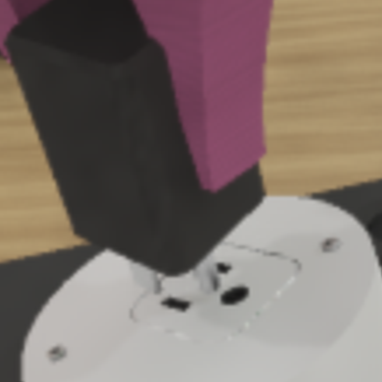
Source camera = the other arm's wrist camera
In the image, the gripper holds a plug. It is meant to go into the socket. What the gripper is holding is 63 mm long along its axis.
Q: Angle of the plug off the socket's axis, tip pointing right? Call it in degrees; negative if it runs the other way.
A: -5
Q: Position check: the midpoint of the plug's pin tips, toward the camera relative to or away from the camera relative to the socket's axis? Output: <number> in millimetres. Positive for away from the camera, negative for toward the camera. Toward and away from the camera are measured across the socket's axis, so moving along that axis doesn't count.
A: 3.8
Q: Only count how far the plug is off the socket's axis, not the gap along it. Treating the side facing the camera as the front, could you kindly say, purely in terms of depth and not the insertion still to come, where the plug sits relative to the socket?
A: Behind it
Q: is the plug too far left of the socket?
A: yes
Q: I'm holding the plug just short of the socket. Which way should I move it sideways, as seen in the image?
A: Right.
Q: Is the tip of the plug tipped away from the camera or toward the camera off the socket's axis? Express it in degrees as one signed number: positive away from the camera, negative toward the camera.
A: 11
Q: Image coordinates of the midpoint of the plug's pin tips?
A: [188, 277]
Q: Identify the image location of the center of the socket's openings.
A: [214, 290]
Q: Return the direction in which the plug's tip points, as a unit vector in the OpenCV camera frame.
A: [0.19, 0.74, 0.65]
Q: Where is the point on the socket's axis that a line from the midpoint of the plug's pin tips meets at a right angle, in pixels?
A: [209, 279]
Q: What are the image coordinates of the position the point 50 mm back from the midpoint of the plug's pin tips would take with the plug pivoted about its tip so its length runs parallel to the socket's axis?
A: [95, 61]
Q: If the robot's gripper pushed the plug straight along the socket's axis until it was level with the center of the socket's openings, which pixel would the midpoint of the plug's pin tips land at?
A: [192, 288]
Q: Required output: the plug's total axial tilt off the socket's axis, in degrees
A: 12 degrees
